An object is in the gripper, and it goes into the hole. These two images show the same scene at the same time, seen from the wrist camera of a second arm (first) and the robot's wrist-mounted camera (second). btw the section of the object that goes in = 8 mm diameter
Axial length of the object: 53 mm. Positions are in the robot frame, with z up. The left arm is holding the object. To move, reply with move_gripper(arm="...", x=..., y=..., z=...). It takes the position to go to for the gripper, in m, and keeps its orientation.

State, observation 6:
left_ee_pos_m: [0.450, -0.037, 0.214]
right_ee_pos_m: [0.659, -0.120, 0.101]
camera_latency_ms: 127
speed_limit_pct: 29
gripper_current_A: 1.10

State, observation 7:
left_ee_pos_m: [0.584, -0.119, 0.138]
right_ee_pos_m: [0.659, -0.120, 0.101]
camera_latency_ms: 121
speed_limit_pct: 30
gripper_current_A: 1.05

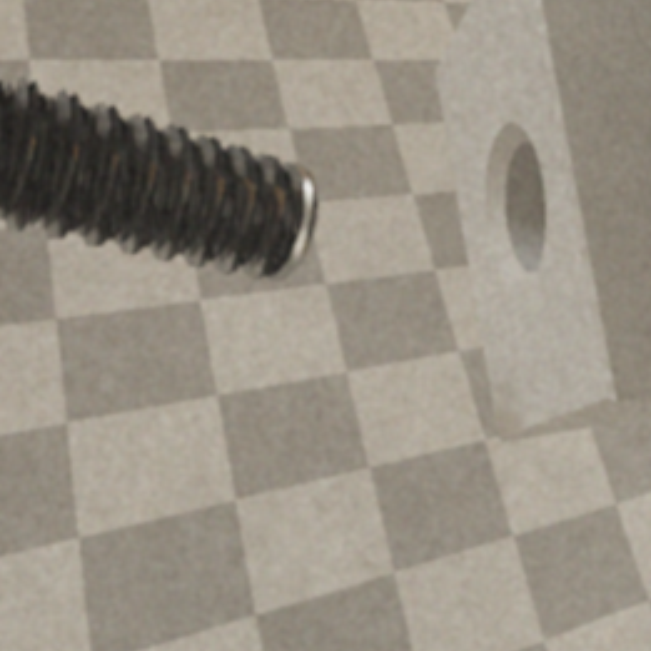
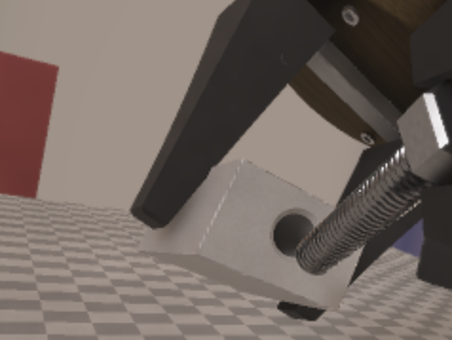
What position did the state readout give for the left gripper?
[0.584, -0.119, 0.138]

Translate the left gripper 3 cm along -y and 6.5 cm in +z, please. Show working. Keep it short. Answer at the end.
Now at [0.584, -0.119, 0.138]
Move by [0.000, -0.030, 0.065]
x: 0.584 + 0.000 = 0.584
y: -0.119 - 0.030 = -0.149
z: 0.138 + 0.065 = 0.203
Final answer: move_gripper(arm="left", x=0.584, y=-0.149, z=0.203)
